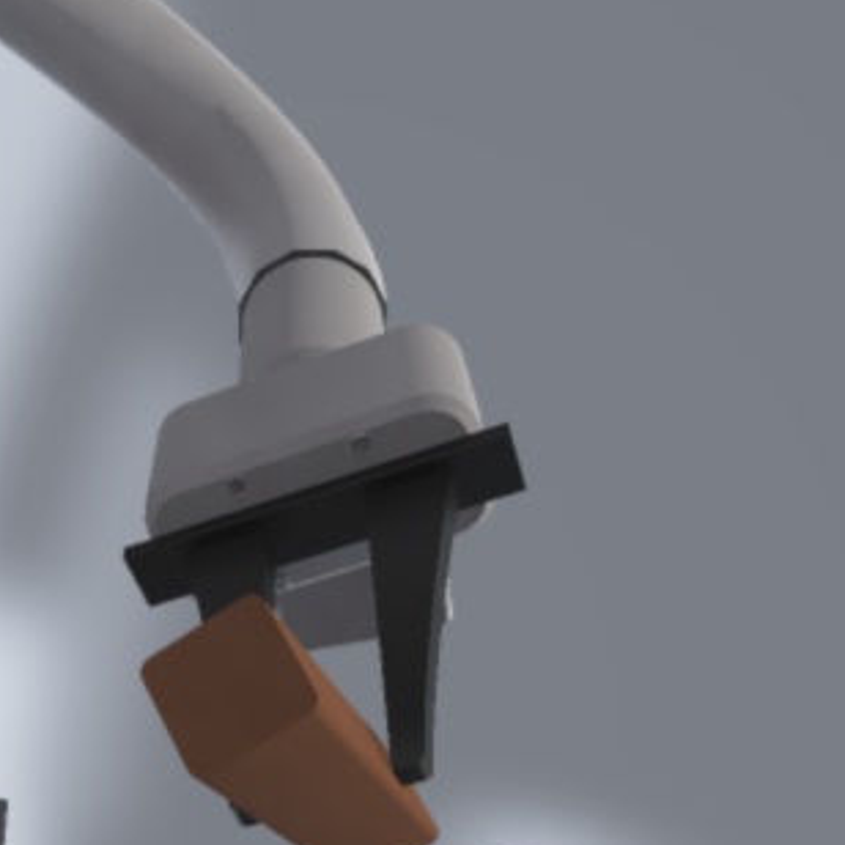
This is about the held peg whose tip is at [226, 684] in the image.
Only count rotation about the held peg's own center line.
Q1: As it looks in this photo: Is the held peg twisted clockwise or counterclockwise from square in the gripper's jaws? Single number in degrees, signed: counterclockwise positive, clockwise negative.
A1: 17
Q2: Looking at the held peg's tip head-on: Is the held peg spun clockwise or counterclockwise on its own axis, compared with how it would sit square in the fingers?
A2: Counterclockwise
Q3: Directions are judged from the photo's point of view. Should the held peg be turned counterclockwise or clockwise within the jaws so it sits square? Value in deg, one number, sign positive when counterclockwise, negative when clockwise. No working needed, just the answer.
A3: -17
